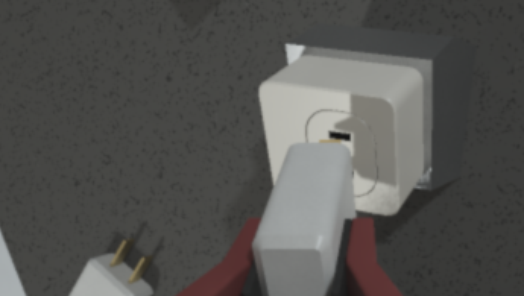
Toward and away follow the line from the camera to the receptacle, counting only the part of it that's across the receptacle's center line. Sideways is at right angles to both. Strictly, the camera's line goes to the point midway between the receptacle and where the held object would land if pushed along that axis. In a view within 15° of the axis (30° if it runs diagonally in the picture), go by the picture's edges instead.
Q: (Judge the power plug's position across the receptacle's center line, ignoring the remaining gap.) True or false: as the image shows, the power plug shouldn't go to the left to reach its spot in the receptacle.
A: True
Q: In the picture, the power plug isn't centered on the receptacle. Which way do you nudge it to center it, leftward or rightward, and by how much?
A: Rightward, 0.8 mm
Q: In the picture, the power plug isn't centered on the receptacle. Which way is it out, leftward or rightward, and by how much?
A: Leftward, 0.8 mm
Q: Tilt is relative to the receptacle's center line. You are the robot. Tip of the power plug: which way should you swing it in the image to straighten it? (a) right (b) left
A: a
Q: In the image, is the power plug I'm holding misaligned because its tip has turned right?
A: No
